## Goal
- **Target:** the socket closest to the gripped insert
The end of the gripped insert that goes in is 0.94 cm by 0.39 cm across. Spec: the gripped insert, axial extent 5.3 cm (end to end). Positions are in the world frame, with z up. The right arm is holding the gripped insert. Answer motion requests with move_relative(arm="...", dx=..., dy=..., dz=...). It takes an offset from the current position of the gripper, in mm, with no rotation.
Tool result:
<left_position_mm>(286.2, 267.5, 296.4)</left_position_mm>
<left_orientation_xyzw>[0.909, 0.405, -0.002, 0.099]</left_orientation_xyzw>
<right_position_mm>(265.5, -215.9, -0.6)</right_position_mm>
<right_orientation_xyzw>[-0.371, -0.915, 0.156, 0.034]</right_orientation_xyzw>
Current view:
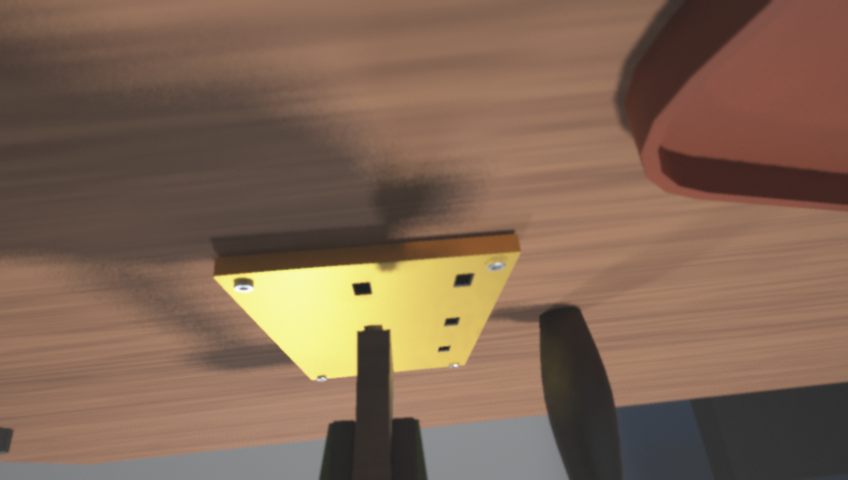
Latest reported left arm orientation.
[0.909, 0.405, -0.002, 0.099]

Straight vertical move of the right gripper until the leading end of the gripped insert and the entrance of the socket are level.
move_relative(arm="right", dx=0.0, dy=0.0, dz=-11.4)
